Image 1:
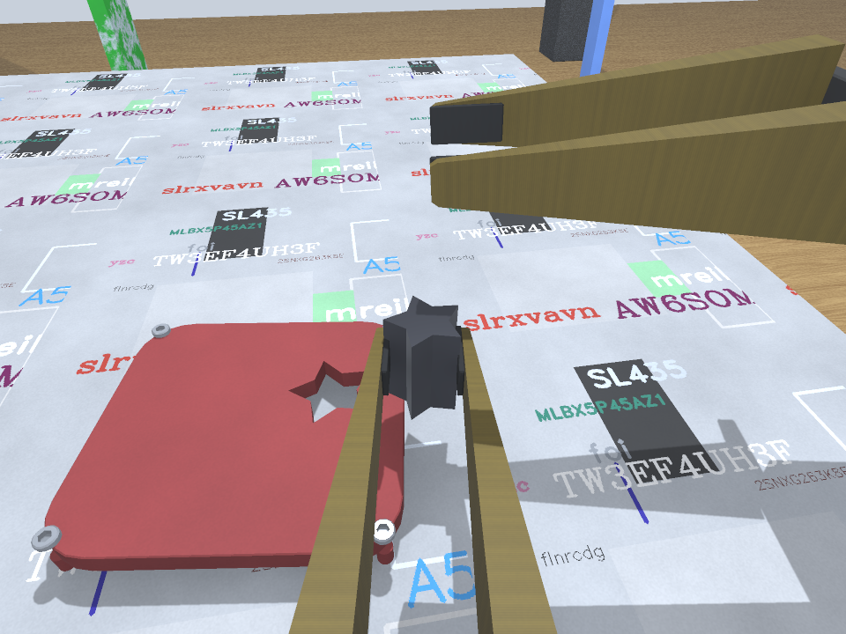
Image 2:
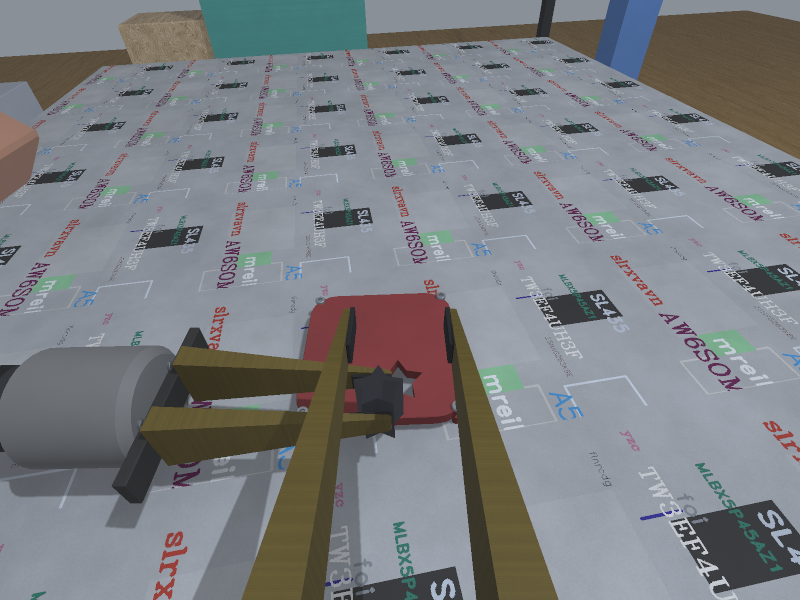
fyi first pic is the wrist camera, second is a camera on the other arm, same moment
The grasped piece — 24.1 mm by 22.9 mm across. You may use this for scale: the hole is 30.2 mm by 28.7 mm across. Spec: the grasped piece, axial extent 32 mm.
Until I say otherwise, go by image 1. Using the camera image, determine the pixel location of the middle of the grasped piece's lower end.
(423, 392)

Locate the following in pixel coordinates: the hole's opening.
(332, 389)

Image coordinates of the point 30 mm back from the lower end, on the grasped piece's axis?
(425, 324)

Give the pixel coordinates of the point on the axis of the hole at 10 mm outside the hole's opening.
(329, 370)

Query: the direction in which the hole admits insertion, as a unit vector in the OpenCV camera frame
[0.00, 0.77, 0.64]

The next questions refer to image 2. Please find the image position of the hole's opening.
(398, 380)

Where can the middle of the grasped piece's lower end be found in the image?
(381, 420)

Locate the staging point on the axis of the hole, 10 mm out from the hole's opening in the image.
(397, 369)

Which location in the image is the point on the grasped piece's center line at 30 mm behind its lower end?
(377, 387)

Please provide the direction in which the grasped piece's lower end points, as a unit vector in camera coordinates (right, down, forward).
[0.02, 0.73, 0.69]

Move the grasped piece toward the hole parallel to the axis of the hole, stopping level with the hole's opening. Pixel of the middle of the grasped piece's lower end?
(382, 429)

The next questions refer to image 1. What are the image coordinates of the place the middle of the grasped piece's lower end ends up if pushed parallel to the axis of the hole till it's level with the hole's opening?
(423, 409)

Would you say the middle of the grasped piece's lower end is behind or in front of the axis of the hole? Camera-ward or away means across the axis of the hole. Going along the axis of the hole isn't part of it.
In front

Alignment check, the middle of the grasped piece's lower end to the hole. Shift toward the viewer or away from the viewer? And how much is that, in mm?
Away, 13.3 mm

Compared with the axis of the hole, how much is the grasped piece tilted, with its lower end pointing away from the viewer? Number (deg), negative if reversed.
0

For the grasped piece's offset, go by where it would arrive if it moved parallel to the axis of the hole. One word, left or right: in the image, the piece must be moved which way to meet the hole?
left

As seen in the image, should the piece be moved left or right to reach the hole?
Left
